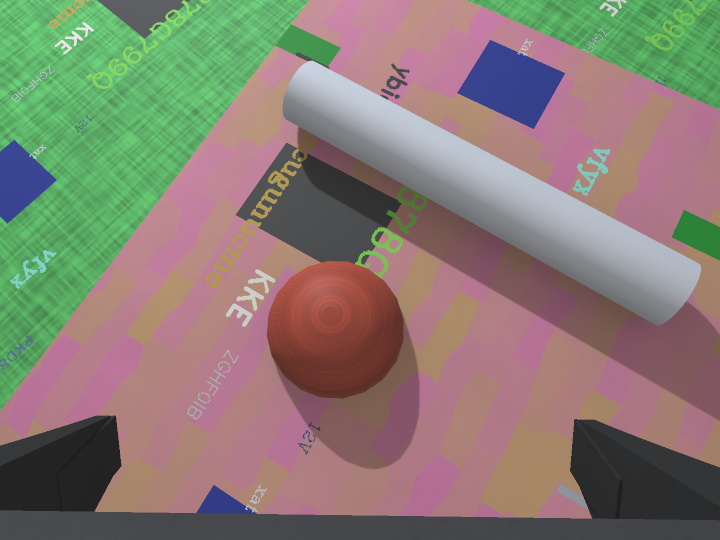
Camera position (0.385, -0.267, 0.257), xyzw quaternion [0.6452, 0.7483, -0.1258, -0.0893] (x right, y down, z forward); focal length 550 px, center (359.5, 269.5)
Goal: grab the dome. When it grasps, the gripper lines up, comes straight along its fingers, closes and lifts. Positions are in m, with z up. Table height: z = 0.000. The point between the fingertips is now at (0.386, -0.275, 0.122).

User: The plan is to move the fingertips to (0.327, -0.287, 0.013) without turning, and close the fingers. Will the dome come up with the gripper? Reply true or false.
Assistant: true

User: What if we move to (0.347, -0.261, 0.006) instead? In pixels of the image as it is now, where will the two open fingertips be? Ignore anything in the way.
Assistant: (286, 360) and (520, 361)

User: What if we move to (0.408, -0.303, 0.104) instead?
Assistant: (22, 511) and (431, 517)

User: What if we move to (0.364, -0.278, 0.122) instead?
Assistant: (132, 346) and (562, 348)

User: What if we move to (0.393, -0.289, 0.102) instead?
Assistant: (96, 459) and (491, 463)

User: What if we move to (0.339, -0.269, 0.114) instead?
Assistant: (200, 269) and (590, 269)

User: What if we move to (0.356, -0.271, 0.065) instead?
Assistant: (225, 356) and (530, 358)
